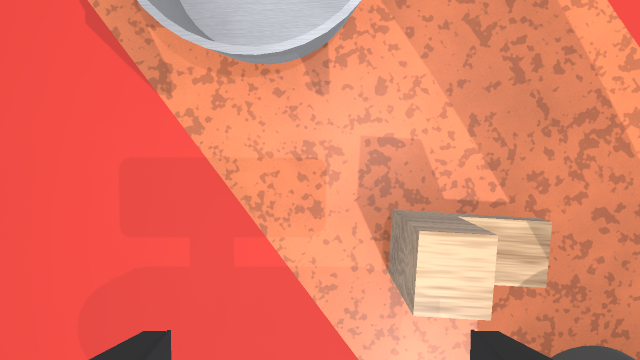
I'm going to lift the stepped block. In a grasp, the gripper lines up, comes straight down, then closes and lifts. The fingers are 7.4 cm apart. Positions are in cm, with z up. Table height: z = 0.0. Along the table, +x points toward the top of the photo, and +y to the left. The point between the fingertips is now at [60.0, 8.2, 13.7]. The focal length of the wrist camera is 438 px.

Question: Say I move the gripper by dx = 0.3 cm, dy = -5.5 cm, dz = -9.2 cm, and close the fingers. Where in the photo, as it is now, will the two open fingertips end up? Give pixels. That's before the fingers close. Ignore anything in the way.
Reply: [360, 255] and [521, 254]

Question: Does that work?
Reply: Yes

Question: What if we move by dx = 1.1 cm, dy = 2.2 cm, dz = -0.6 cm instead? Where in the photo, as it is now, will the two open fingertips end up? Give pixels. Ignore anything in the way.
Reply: [93, 301] and [377, 301]

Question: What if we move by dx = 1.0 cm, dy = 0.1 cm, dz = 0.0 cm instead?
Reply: [165, 314] and [465, 313]

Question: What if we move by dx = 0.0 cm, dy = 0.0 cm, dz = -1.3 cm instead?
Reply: [187, 331] and [454, 331]
